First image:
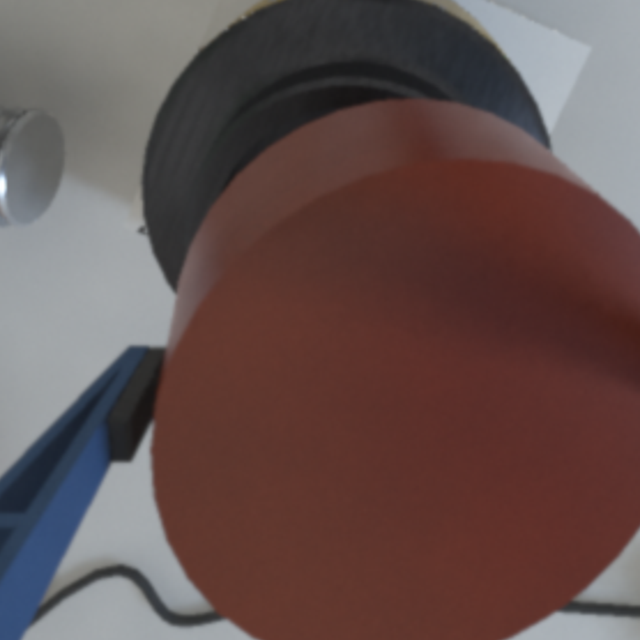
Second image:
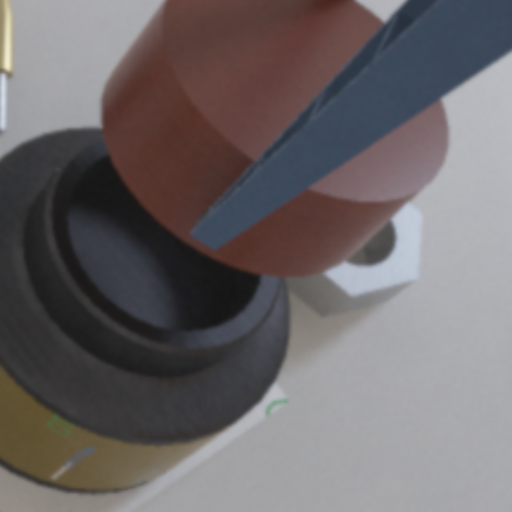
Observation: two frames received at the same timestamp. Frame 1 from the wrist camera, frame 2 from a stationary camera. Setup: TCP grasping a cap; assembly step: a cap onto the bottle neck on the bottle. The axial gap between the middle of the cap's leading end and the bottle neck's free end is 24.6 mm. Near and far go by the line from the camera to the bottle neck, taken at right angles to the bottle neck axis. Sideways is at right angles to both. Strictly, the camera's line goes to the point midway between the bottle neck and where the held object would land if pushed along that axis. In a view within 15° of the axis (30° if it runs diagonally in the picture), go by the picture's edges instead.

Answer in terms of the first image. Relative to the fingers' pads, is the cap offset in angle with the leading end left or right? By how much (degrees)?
11° left
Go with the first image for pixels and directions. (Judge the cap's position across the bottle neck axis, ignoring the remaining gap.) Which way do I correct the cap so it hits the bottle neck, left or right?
left
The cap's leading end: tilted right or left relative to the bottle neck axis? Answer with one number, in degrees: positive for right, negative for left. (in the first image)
-9
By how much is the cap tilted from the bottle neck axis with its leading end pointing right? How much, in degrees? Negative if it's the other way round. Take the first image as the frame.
-9
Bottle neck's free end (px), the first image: (348, 236)
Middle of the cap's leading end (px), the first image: (401, 308)
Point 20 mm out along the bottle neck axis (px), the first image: (342, 292)
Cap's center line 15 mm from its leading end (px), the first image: (423, 367)
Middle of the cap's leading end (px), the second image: (234, 154)
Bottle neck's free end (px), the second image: (166, 236)
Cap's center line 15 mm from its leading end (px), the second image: (274, 110)
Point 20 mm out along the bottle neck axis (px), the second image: (208, 193)
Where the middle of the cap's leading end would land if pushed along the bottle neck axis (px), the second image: (181, 209)
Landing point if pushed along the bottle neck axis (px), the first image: (399, 236)
